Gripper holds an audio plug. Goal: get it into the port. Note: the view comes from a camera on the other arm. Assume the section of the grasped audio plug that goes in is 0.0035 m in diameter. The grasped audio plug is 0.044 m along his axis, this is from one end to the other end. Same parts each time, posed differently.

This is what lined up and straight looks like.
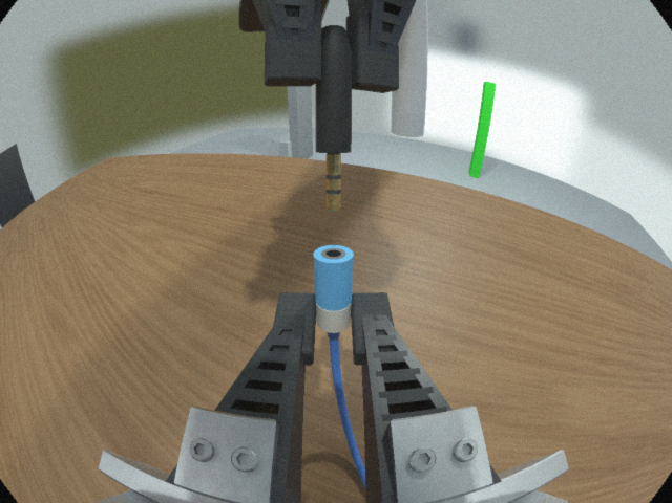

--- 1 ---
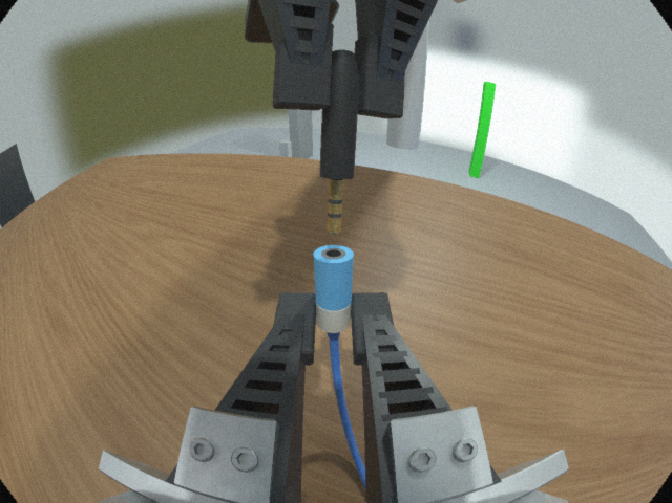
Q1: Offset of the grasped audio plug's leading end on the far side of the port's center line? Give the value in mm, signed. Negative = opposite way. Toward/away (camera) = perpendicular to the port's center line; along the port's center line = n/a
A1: 0
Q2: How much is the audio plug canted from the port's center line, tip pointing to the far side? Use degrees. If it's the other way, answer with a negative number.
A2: -2
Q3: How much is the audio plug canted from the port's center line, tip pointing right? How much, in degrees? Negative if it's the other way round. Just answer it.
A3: -3
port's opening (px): [333, 253]

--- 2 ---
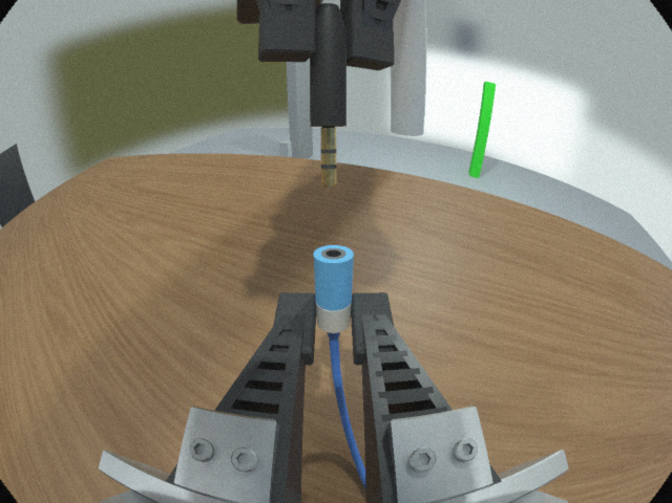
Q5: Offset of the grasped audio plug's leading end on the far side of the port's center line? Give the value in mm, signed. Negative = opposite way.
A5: -1
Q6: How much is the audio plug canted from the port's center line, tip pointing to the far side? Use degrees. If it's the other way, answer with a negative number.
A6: -1
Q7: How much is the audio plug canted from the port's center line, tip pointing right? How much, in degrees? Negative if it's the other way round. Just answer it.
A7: 0
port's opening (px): [333, 253]

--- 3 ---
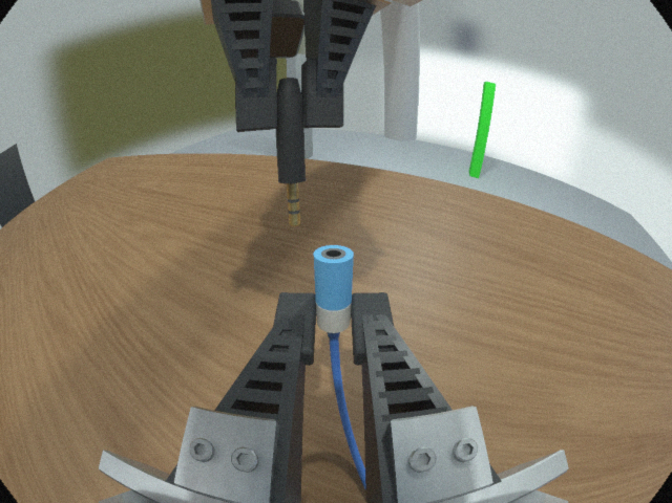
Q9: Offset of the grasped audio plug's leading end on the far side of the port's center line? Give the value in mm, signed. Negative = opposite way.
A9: 15
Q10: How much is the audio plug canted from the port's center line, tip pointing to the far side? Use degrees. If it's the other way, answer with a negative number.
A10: 0
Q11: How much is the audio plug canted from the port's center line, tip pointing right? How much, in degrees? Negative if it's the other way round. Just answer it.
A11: 1
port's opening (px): [333, 253]

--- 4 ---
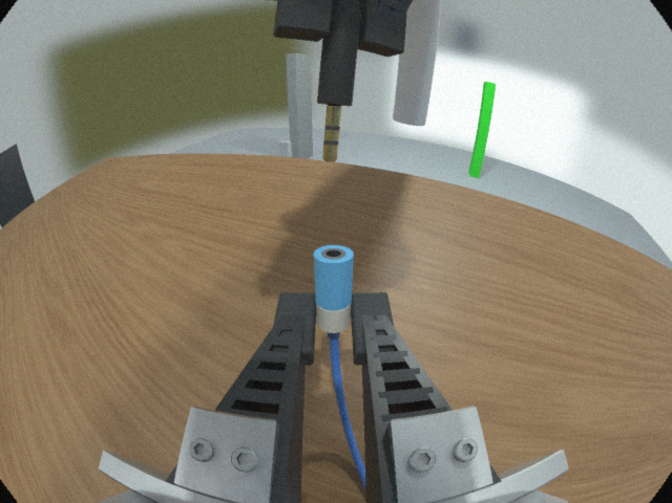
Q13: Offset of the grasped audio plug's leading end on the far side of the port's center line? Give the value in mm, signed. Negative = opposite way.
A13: 3
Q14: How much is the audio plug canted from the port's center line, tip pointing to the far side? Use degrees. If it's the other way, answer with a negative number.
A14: 3
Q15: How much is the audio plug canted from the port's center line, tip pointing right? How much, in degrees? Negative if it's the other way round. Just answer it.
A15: -5
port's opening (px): [333, 253]

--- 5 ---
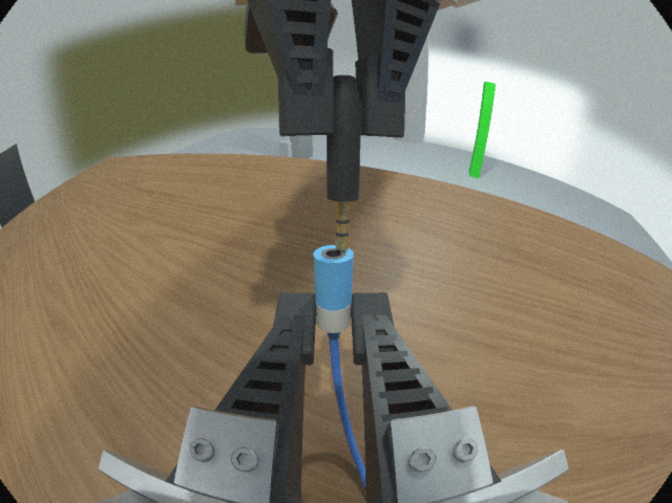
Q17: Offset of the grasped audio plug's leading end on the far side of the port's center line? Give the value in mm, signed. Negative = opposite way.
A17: 2
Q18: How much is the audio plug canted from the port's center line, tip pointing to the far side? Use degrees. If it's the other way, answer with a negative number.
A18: -2
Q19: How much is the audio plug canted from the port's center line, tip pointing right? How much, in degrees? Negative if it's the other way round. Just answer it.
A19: 0
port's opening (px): [333, 253]

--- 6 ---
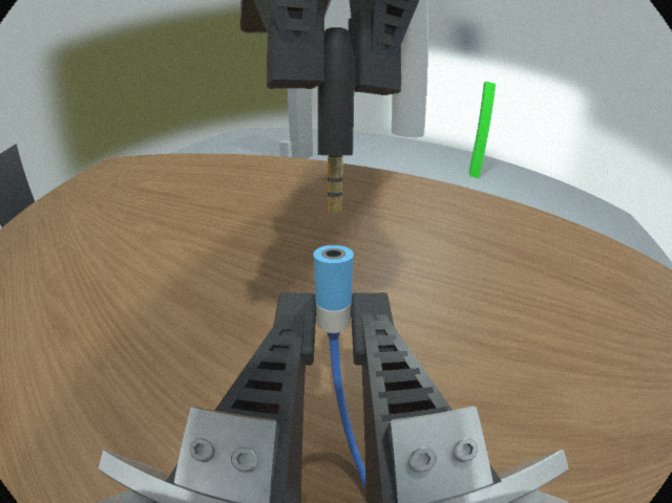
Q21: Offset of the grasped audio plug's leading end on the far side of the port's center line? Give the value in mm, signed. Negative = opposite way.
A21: 0
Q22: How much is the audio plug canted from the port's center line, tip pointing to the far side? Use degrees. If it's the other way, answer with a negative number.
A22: 0
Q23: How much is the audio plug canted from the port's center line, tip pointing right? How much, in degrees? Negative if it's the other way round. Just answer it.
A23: -1
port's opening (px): [333, 253]
